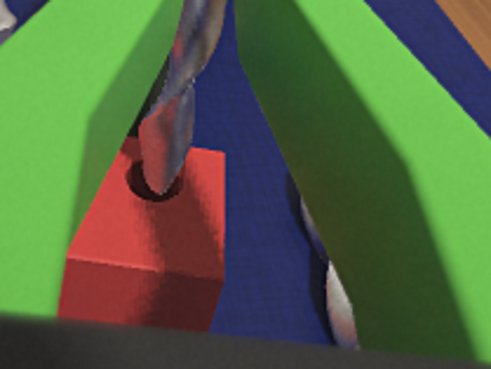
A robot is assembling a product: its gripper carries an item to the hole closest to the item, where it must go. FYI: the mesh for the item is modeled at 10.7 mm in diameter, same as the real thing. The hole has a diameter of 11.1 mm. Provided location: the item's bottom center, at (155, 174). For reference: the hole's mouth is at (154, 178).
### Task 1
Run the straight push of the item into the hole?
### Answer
Yes. It's lined up and straight, so guide it straight in.
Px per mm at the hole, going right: 5.0
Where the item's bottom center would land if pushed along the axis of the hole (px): (153, 179)
